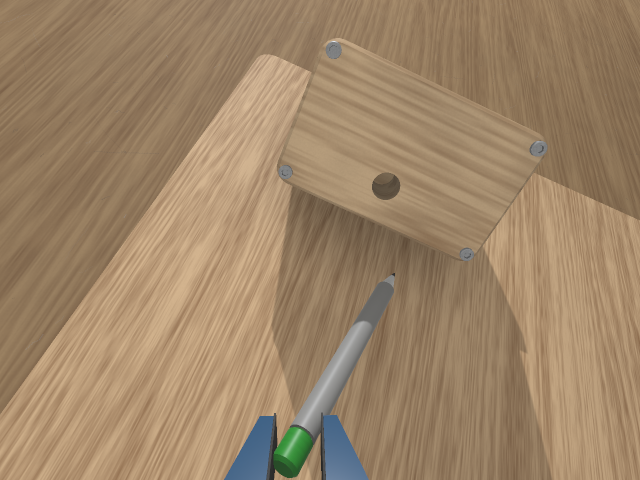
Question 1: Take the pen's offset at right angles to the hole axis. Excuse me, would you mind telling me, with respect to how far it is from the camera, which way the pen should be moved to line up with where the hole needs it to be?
Nearer the camera
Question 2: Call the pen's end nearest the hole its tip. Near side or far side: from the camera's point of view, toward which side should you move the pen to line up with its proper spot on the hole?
Near side
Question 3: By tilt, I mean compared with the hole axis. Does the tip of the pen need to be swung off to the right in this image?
No.
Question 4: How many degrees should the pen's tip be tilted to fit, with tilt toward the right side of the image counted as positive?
-21.2°
